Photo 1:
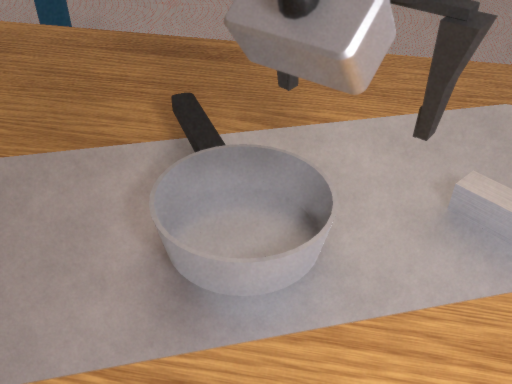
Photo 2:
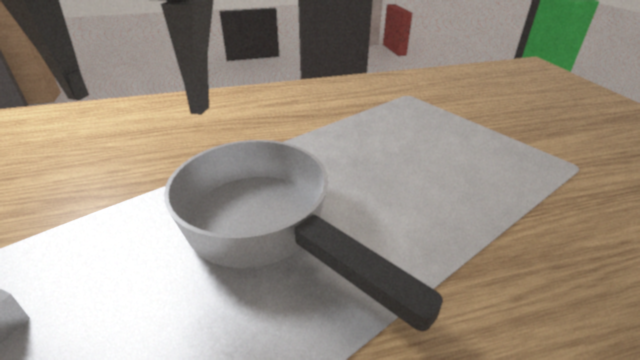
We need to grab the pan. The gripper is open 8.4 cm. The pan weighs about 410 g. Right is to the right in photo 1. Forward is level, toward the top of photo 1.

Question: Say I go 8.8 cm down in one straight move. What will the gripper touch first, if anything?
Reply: Nothing
